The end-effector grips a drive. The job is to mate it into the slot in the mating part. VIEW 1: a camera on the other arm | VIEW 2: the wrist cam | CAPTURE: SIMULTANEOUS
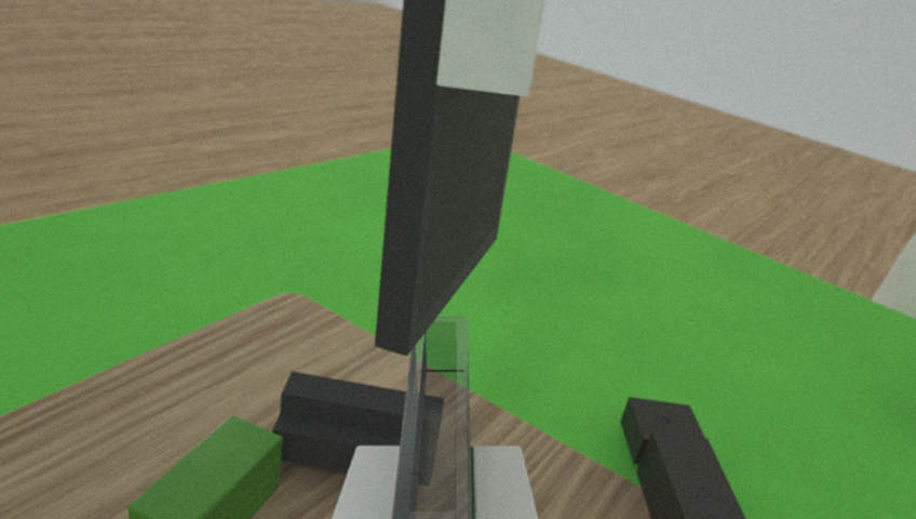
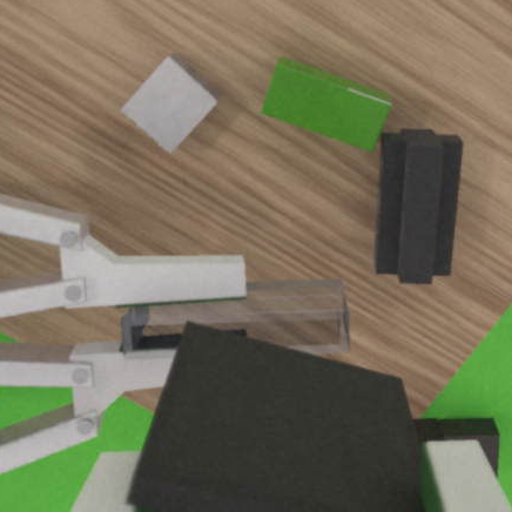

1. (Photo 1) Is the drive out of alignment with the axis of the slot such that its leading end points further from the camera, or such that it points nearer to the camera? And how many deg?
0°
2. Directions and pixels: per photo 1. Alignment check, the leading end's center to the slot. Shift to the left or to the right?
left
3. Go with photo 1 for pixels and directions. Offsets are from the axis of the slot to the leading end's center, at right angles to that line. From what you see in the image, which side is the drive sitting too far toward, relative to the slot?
The right
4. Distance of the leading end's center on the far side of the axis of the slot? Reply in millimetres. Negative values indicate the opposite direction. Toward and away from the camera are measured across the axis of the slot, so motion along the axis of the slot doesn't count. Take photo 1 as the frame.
+15.4
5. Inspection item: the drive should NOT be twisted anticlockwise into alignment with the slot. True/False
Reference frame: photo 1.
False
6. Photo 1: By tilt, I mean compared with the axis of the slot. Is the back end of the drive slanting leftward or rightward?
It slants rightward.
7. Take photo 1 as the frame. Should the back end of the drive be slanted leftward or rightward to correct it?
It should be slanted leftward.
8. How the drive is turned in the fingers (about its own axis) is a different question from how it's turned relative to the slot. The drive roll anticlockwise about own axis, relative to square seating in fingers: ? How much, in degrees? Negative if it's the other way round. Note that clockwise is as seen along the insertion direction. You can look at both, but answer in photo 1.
-18
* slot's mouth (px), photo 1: (437, 398)
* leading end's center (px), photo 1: (445, 285)
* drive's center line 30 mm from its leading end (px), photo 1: (464, 141)
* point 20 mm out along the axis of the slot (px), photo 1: (435, 306)
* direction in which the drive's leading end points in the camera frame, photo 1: [-0.12, 0.90, 0.43]
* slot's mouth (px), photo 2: (235, 335)
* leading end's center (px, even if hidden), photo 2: (292, 359)
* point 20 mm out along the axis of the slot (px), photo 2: (227, 361)
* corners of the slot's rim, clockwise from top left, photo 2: (130, 325), (339, 319), (340, 344), (132, 350)
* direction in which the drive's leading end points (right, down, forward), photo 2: [-0.01, -0.29, 0.96]
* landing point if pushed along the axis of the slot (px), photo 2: (293, 338)
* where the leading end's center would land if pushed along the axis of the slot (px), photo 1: (446, 352)
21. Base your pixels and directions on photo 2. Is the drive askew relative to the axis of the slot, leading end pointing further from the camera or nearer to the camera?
nearer
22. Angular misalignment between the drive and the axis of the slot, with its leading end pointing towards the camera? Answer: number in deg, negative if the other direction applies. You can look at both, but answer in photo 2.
+7
